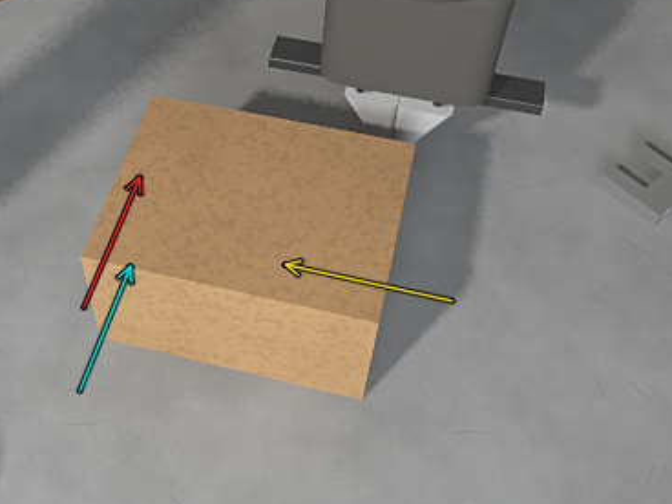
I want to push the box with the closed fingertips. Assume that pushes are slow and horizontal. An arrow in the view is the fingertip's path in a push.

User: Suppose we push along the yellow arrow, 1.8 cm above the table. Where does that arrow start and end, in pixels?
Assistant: From [452, 300] to [285, 264]

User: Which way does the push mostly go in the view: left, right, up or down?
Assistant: left

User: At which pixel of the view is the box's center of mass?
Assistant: [254, 242]

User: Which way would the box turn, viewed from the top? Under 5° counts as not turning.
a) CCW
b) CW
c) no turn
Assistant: c
